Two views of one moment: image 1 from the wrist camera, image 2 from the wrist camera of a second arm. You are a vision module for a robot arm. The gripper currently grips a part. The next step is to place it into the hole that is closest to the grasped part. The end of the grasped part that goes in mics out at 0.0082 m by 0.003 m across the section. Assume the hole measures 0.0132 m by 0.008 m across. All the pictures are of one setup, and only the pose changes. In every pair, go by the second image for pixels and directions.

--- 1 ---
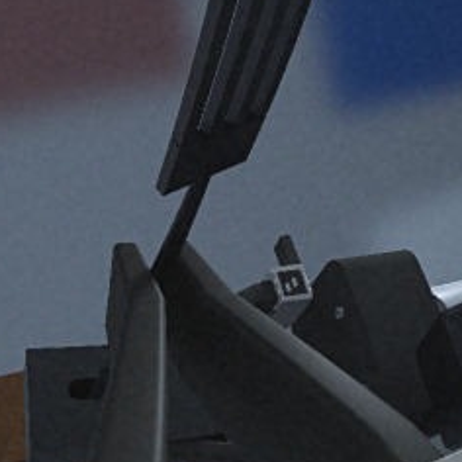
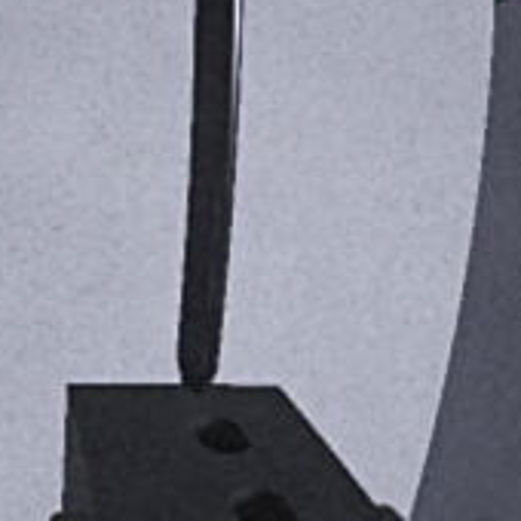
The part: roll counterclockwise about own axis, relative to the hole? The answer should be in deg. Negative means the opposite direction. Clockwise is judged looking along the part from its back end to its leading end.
24
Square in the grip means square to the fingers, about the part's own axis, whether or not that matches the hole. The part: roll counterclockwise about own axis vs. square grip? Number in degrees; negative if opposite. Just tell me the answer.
24
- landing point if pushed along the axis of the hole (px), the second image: (188, 442)

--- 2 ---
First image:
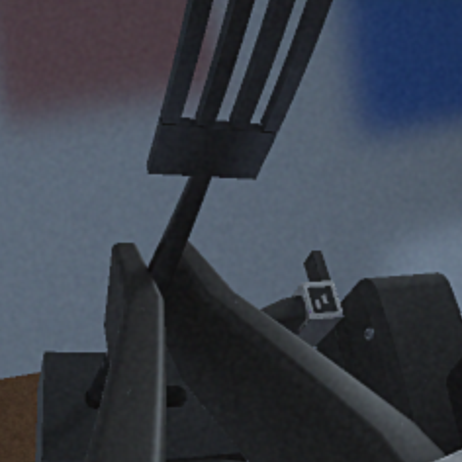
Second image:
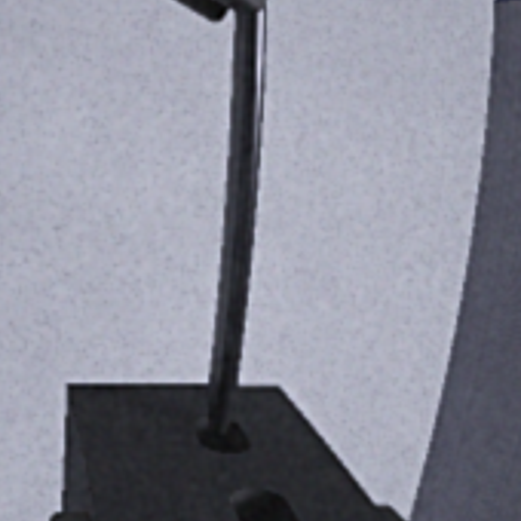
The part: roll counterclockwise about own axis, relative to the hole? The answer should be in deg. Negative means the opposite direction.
0
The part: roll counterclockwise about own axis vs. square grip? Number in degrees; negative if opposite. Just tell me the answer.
-4
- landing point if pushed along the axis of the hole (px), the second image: (217, 428)

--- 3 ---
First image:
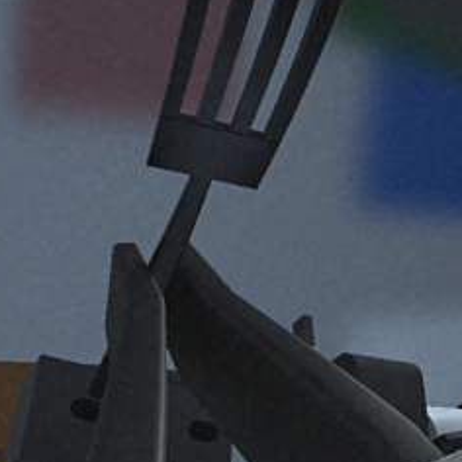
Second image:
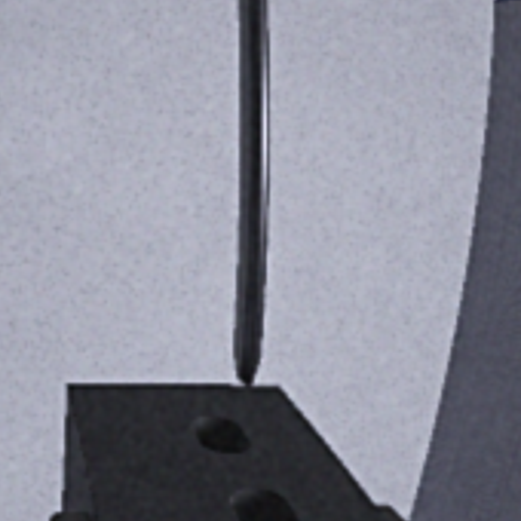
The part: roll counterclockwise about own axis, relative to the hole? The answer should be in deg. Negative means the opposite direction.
-3
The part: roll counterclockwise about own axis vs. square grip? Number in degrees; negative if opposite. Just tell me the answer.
-16
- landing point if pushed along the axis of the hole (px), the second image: (237, 434)

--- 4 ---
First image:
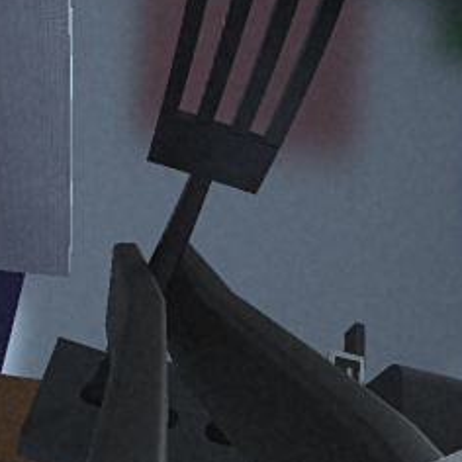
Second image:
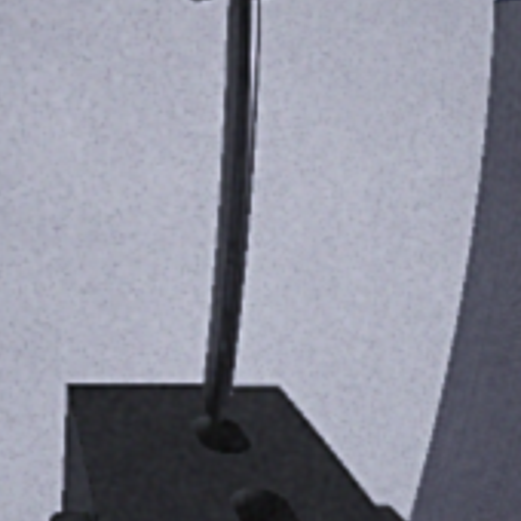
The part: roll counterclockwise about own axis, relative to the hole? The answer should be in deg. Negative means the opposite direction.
0
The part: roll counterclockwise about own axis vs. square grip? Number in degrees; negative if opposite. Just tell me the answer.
-23
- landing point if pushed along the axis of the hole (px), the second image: (211, 432)
